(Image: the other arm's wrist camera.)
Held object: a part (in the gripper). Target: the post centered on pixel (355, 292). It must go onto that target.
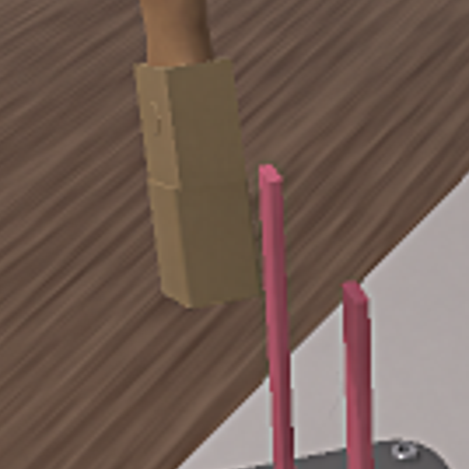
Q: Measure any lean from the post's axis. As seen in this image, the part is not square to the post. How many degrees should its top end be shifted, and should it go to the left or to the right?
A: 4.5 degrees, to the right

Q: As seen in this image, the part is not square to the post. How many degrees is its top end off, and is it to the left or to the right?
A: 4.5 degrees, to the left

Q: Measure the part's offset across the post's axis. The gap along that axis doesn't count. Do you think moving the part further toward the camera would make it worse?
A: Yes

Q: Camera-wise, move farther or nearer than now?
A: Farther

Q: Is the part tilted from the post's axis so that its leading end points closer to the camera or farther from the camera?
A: Closer

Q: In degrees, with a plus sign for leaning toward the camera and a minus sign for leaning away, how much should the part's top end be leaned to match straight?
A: +18.6°

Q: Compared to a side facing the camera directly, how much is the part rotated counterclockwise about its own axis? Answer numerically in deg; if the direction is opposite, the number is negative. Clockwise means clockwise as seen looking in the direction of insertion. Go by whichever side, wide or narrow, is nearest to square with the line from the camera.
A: 14.6

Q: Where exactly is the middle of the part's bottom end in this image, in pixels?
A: (211, 295)

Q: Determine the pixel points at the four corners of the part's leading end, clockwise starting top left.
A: (161, 294), (233, 281), (264, 296), (188, 310)

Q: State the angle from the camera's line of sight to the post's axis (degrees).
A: 60.3 degrees

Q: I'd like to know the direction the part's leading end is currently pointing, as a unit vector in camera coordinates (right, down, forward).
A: [0.13, 0.99, 0.08]

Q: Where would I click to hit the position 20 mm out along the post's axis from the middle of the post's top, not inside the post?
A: (351, 136)

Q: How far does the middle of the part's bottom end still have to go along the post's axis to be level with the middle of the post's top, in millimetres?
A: 2.9 mm

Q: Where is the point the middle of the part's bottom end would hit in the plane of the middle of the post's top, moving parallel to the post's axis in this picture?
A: (212, 317)

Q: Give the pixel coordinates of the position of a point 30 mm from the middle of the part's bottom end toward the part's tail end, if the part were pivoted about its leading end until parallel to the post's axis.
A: (195, 52)
